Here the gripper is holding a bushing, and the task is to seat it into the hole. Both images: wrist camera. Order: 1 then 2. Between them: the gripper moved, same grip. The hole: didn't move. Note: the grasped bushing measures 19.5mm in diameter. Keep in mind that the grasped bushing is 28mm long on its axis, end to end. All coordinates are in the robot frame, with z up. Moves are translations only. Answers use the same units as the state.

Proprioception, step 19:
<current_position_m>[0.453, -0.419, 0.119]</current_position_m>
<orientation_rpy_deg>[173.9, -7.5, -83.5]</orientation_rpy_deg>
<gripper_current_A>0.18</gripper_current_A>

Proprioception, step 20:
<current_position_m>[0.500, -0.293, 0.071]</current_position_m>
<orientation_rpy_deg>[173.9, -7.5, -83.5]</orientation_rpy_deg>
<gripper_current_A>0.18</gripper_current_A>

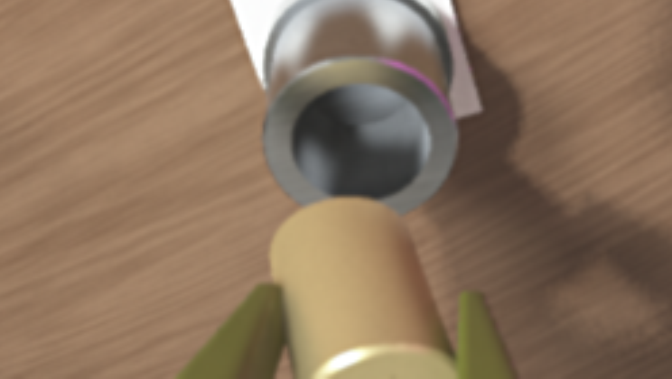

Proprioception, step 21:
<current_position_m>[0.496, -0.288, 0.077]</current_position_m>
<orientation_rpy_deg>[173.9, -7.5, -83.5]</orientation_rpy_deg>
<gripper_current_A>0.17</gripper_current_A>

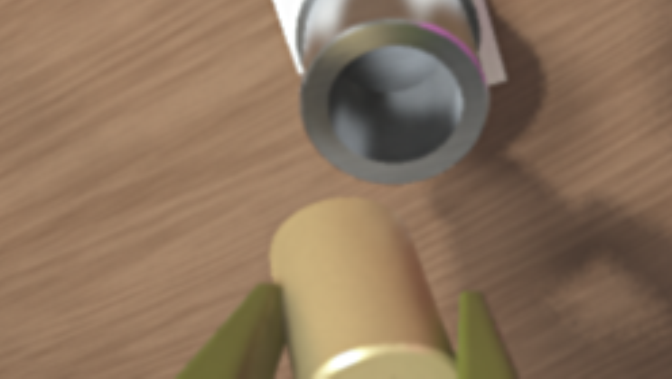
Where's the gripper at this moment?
[0.496, -0.288, 0.077]
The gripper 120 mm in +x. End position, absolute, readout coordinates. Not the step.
[0.616, -0.288, 0.077]
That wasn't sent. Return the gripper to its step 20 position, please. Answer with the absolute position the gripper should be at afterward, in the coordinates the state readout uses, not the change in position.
[0.500, -0.293, 0.071]
